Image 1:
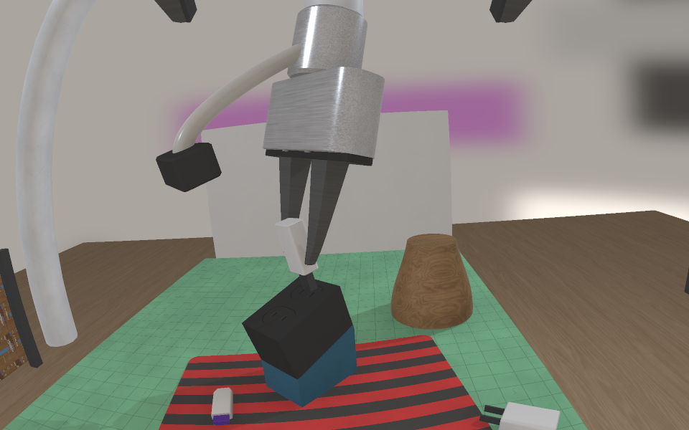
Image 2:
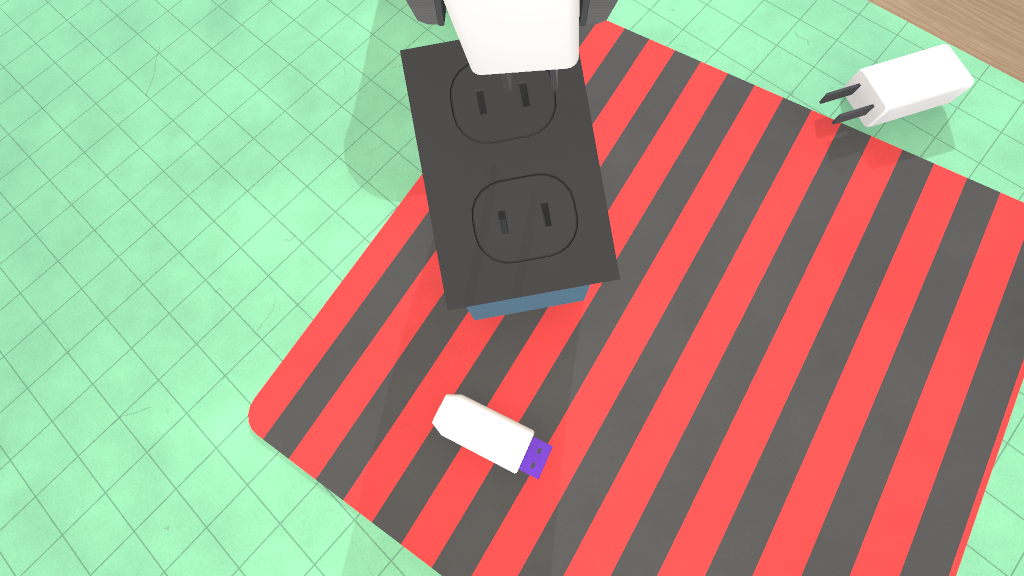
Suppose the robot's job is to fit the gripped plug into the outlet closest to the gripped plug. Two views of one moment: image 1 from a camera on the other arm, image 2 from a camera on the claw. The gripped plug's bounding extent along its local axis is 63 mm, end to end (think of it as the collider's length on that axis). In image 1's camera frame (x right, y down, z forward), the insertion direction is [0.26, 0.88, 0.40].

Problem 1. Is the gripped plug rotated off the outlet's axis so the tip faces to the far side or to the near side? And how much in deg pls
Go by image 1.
near side, 10°

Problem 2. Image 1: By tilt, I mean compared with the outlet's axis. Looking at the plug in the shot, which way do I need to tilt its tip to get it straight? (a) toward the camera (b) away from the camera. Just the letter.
b

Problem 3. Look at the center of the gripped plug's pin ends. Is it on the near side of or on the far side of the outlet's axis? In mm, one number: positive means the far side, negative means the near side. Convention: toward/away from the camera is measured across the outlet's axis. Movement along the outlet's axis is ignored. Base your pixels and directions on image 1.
-6.7

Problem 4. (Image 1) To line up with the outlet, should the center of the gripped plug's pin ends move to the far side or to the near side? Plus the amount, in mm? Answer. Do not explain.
far side, 6.7 mm

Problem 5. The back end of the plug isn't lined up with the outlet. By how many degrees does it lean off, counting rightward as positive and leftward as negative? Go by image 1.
+2°

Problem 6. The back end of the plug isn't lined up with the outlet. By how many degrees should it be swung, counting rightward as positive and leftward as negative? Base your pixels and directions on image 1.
-2°

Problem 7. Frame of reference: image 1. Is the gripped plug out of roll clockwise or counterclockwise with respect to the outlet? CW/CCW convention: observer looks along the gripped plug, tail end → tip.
clockwise

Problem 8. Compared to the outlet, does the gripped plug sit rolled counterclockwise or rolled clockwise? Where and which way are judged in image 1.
clockwise
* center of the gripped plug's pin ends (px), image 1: x=310, y=288
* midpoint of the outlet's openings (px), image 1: x=306, y=292
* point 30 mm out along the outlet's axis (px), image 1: x=295, y=264
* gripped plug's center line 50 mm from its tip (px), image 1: x=292, y=235
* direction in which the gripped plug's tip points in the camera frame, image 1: [0.27, 0.93, 0.23]
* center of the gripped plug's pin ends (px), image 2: x=531, y=82
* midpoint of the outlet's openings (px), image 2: x=503, y=98
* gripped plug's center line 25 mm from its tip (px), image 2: x=520, y=20
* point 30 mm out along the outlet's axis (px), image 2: x=500, y=42
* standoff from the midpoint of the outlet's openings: 6.7 mm
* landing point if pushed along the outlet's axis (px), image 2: x=530, y=93
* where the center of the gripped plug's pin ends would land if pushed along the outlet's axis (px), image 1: x=312, y=294

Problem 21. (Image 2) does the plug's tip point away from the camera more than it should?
no

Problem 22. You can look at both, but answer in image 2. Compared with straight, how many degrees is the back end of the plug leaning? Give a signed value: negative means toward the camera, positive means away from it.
+6°

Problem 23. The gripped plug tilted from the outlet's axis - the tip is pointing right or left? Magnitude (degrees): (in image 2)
right, 8°

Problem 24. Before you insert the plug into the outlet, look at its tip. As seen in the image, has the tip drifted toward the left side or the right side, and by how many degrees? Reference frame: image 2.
The right side, 8 degrees
